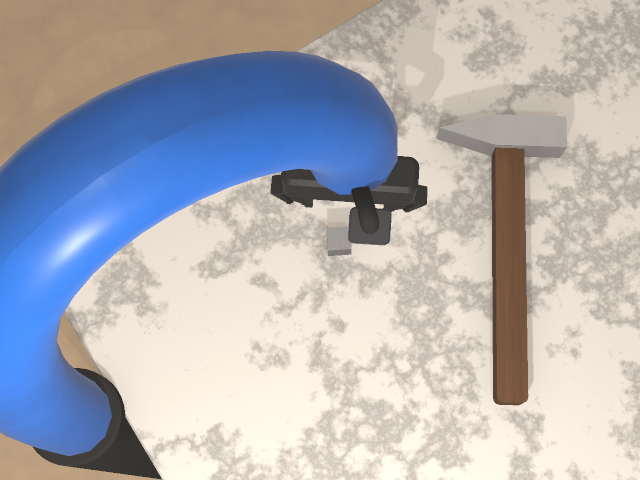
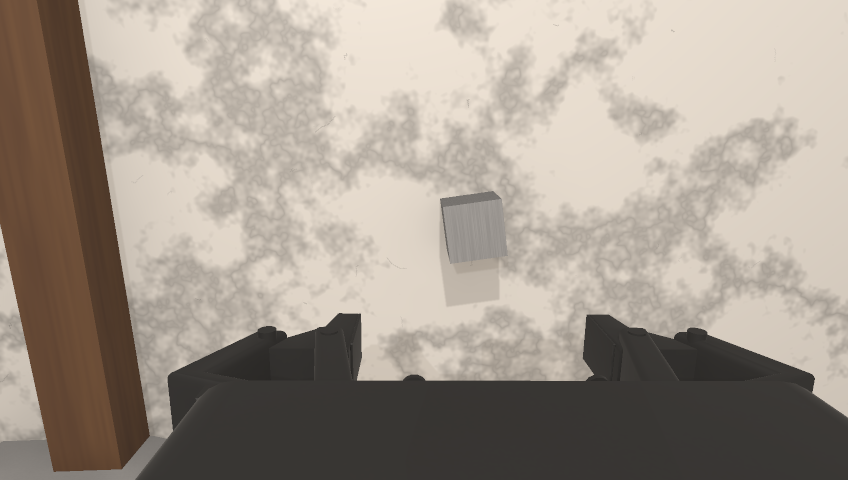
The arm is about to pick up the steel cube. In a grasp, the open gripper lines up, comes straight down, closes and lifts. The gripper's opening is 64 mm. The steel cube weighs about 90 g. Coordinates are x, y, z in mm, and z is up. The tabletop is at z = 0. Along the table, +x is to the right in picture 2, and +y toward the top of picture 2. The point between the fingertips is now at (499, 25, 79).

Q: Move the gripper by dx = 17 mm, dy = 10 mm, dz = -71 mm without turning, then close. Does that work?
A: Yes.

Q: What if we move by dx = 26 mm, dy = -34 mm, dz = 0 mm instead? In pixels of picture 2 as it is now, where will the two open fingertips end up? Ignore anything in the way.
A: (450, 441) and (661, 441)

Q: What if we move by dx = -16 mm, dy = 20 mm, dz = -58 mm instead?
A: (334, 227) and (499, 228)

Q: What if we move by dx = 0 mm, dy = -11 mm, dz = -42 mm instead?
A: (373, 317) and (546, 318)
